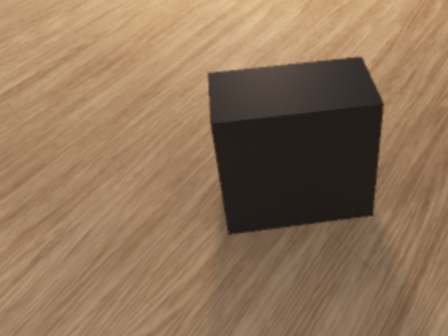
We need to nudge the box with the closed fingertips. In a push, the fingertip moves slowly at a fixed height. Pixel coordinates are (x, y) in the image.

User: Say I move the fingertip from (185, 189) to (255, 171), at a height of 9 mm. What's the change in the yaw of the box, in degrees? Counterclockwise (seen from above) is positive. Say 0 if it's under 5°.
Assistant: -14
